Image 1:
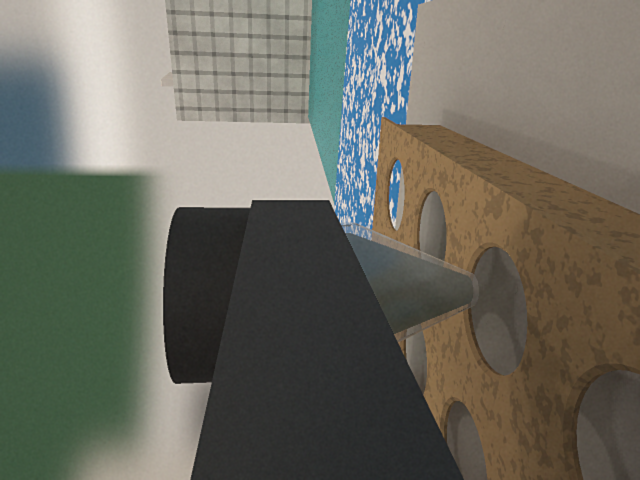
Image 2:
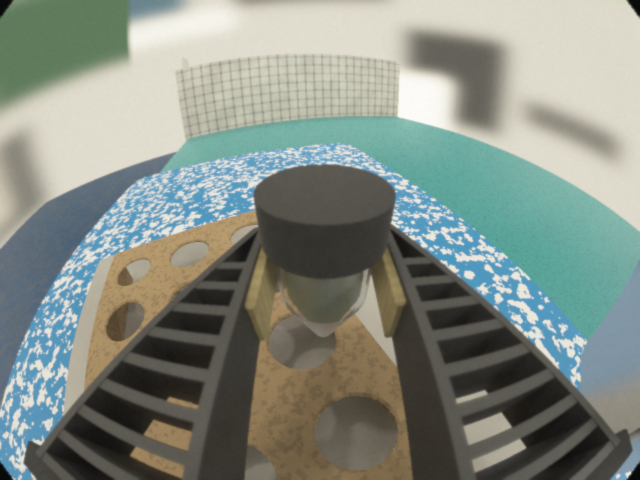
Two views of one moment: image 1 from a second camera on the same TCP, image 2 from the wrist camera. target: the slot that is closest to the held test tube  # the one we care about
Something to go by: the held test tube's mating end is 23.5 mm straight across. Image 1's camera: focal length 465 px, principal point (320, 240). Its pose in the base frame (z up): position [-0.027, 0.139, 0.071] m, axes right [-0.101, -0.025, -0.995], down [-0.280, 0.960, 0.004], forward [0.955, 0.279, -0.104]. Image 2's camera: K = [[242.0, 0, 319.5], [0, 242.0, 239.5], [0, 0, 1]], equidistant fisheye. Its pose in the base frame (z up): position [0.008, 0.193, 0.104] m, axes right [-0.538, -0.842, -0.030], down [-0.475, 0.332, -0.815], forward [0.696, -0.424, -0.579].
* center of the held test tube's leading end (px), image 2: (323, 329)
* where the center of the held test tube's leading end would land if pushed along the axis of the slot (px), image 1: (506, 288)
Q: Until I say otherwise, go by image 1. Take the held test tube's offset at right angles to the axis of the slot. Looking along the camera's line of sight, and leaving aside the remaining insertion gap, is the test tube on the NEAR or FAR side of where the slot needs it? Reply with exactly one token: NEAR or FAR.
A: NEAR
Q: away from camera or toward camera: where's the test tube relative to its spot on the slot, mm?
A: toward camera, 6.8 mm
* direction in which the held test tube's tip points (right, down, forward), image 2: [0.00, 0.81, 0.59]
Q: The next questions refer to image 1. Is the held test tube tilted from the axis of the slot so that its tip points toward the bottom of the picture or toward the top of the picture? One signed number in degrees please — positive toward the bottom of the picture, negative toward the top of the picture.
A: 0
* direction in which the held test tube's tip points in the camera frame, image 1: [0.99, 0.00, 0.13]
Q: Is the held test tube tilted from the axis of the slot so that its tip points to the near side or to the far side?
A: far side
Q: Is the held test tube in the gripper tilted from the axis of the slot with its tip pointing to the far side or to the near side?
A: far side
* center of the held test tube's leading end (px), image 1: (471, 289)
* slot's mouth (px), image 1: (490, 309)
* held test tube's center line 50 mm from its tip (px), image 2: (324, 186)
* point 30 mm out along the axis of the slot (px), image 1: (335, 313)
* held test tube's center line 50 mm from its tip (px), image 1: (180, 293)
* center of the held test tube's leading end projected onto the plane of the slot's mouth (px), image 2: (323, 339)
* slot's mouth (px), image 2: (301, 338)
